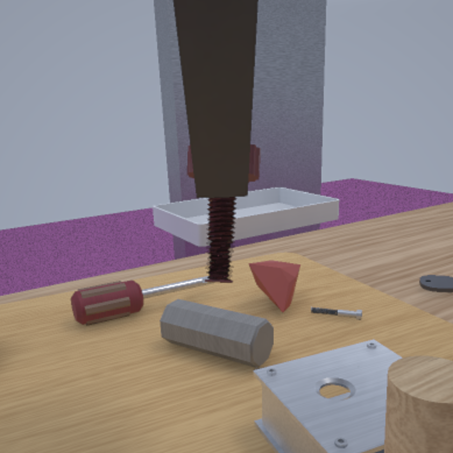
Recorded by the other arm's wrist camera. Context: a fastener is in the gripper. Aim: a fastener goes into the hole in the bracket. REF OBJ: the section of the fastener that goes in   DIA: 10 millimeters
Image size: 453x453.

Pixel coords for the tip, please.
(218, 282)
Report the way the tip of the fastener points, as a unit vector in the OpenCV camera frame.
[-0.04, 1.00, 0.03]
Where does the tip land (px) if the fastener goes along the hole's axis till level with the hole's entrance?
(224, 397)
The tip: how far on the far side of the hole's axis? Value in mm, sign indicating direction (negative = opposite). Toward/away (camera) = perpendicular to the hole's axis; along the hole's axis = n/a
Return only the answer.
-7.0
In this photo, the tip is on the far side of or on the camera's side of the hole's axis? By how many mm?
Camera's side, 7.0 mm
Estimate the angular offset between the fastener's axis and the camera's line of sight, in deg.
88°
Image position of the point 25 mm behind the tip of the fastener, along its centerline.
(221, 206)
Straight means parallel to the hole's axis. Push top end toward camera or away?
toward
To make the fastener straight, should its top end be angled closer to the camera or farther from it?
It should be angled closer to the camera.
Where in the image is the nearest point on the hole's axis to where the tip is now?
(340, 274)
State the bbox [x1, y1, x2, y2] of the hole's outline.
[319, 380, 350, 397]
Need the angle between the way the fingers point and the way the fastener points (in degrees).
20°
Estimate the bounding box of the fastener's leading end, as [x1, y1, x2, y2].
[204, 281, 233, 282]
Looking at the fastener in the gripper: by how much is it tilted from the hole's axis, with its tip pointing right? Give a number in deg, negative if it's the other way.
-3
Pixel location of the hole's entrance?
(335, 388)
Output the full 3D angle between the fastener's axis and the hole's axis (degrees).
20°
